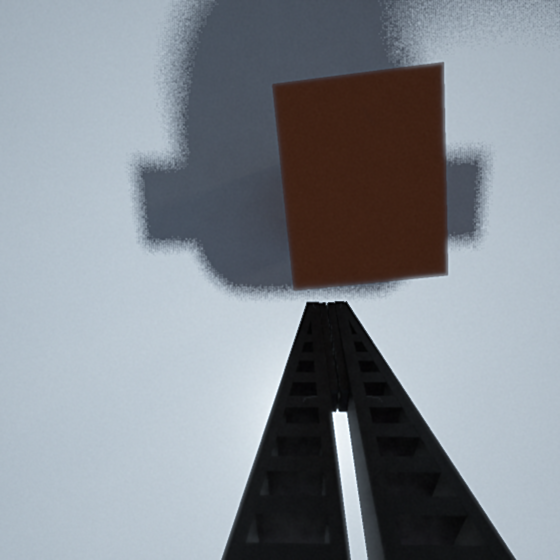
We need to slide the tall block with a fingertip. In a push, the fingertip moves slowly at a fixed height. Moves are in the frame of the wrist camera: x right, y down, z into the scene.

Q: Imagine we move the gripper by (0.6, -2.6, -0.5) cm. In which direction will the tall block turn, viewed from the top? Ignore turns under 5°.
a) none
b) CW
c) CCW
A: c

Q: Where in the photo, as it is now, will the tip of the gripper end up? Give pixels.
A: (349, 223)
